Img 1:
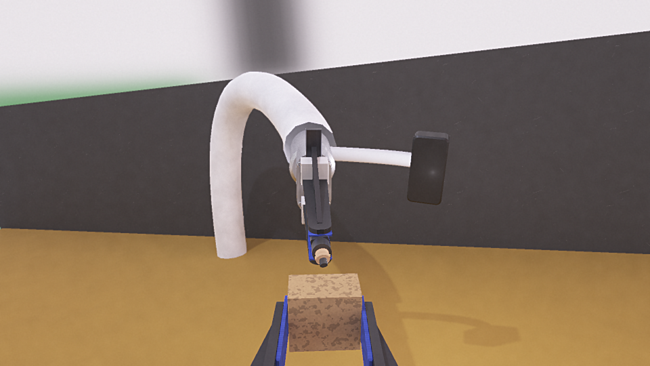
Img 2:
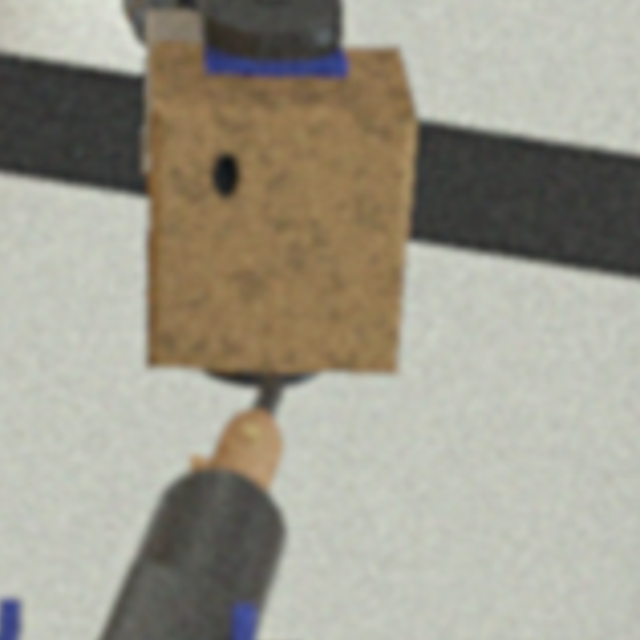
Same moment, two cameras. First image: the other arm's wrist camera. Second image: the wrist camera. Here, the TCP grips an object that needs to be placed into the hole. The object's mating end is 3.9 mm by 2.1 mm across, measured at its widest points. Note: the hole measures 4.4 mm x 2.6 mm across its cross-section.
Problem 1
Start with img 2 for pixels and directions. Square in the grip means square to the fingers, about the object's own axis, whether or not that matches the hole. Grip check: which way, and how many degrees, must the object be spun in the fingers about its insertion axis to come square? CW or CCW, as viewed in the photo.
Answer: CCW 11.1°
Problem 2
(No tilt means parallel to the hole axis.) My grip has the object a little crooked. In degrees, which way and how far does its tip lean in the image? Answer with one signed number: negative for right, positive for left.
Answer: -13.5°
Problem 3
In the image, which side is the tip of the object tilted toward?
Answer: Right
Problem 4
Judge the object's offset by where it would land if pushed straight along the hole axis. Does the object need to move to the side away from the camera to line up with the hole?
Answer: No
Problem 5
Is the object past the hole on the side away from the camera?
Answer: Yes
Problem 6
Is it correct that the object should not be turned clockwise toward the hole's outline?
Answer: Yes
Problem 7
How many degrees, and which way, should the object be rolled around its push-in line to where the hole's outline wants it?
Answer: 11.1° counterclockwise.
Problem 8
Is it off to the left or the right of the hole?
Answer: right
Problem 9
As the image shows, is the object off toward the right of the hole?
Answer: Yes
